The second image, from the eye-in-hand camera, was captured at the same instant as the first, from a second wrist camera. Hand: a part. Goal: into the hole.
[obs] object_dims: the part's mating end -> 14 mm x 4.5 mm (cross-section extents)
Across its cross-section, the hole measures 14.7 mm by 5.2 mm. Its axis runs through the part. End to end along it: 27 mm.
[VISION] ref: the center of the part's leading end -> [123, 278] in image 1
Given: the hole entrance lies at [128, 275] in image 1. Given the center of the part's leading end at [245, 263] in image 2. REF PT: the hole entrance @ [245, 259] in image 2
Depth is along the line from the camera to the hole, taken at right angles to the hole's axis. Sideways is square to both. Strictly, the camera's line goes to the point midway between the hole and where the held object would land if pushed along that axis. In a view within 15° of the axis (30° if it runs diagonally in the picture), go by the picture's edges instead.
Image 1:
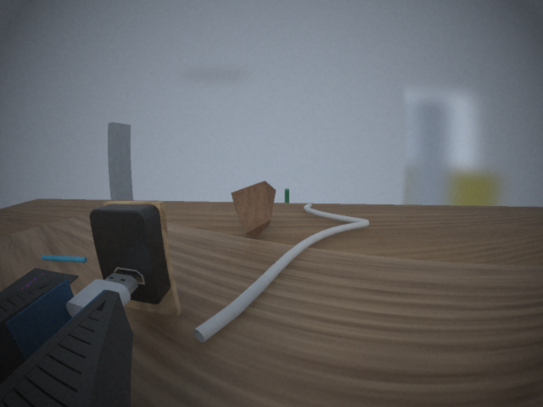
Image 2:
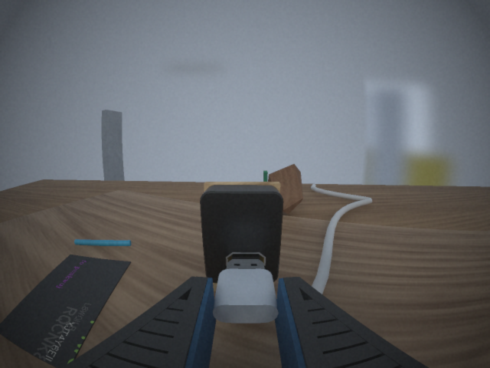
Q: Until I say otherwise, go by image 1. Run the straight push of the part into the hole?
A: Yes. It's lined up and straight, so guide it straight in.
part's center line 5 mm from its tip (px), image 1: [117, 284]
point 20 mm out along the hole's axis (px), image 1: [101, 300]
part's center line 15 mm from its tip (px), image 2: [245, 288]
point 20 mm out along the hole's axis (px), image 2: [245, 291]
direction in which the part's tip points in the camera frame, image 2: [-0.01, -0.19, 0.98]
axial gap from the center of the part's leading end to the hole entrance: 3.5 mm
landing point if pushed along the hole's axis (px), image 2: [245, 258]
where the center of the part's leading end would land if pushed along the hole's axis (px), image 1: [127, 275]
